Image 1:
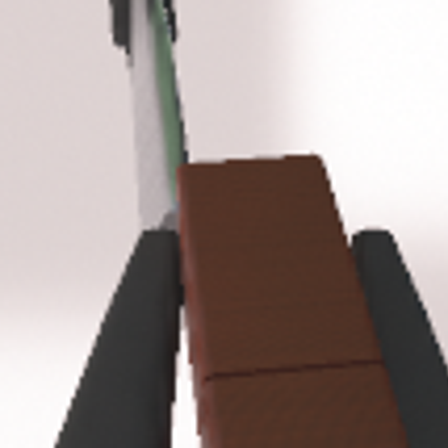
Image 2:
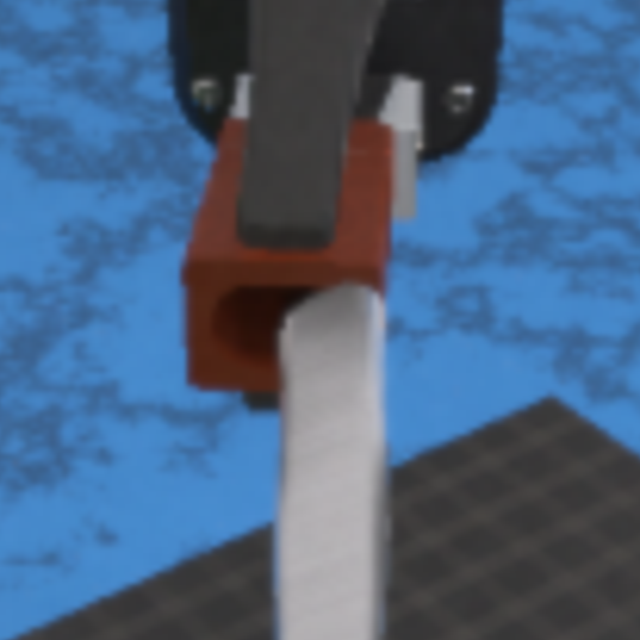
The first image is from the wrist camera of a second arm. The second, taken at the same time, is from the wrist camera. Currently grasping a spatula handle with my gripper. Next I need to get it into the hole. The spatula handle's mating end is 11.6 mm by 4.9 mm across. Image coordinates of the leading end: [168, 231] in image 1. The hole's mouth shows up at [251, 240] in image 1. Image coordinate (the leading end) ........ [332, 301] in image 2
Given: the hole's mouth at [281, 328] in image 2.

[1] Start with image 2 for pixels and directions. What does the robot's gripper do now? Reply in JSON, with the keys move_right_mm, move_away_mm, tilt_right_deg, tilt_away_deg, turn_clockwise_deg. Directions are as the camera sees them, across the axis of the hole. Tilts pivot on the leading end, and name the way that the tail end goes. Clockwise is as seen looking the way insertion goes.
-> {"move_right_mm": -5.5, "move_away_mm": 10.9, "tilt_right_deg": -3, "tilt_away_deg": 0, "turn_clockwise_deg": 24}
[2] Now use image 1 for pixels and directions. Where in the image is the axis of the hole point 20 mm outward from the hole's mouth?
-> [233, 153]
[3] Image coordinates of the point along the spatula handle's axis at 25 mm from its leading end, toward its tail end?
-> [159, 141]
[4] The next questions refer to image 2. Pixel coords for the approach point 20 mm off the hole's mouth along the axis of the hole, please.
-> [267, 405]
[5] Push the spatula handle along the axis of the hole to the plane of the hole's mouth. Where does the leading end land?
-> [338, 255]
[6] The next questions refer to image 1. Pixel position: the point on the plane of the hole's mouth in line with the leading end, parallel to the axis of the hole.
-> [174, 290]
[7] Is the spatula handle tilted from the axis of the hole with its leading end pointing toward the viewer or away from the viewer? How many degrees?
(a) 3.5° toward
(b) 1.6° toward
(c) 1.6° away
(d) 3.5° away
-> a
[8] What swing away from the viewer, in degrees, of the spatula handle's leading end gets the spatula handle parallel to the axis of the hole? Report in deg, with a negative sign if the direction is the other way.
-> 3.5
